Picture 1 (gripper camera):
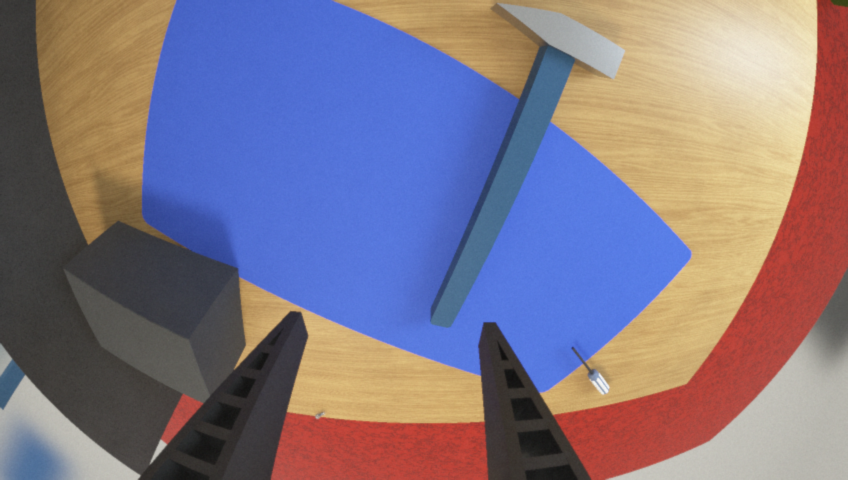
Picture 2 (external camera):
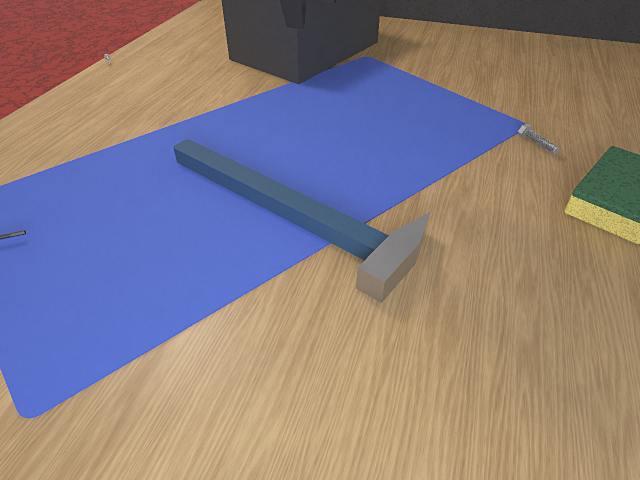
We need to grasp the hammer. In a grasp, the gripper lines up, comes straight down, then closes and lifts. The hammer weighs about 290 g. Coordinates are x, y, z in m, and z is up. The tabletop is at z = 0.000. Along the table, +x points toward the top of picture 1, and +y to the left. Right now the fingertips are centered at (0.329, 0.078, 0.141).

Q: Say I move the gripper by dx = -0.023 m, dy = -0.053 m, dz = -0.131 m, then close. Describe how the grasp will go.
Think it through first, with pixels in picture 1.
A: Open fingertips: (448, 211) and (527, 215)
Their height above the table: 0.010 m
Way in: clear.
The fingers overlap it by 0.007 m from their tips.
Width at the pads: 0.023 m
Once gripped, the pads press on it about 15° from head-on.
Weight: about 290 g
Center of mass: (557, 66), 0.111 m horizontally from the middle of where it's gripped
That's more twist than the pads can resist.
Answer: It swings in the fingers, since they grip too far from its center of mass.
